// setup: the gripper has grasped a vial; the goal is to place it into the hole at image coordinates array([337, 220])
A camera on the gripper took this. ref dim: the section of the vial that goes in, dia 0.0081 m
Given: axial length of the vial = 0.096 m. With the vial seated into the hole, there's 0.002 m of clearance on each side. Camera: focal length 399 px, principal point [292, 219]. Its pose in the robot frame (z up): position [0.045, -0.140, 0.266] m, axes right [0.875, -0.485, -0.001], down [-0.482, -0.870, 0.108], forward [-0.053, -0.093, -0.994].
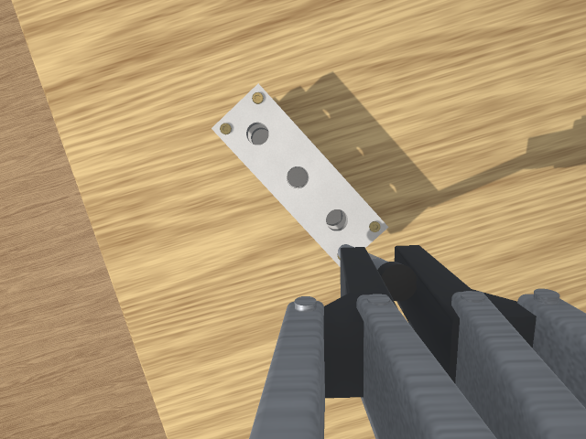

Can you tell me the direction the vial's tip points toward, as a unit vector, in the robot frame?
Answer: [-0.06, -0.09, -0.99]
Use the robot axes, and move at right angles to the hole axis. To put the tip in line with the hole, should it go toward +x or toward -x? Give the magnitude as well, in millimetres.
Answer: 4.7 mm +x
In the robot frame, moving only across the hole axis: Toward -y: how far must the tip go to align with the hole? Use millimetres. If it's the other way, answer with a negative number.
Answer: -13.4
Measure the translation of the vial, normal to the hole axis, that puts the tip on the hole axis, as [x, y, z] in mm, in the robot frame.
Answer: [4.7, 13.4, 0.0]
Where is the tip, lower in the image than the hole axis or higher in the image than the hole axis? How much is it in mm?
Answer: 14.0 mm lower
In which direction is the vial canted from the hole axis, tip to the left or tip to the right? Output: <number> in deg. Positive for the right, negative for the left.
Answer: -1
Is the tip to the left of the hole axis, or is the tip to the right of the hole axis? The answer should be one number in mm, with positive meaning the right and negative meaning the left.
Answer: +2.3
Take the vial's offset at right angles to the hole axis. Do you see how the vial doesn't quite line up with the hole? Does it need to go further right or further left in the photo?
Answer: It needs to go further left.
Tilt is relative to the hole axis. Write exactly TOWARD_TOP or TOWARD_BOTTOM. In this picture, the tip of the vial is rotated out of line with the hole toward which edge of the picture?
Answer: TOWARD_BOTTOM
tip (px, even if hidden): [345, 252]
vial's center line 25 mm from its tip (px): [353, 256]
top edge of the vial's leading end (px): [345, 244]
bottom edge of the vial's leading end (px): [345, 259]
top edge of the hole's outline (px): [337, 209]
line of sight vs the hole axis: 9°
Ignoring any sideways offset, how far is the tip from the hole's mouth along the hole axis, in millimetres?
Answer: Hard to tell from nearly end-on: roughly 1 to 24 mm. A side view would settle it.
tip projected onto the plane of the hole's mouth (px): [340, 245]
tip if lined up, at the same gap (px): [341, 224]
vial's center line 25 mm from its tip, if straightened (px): [352, 262]
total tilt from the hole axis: 6°
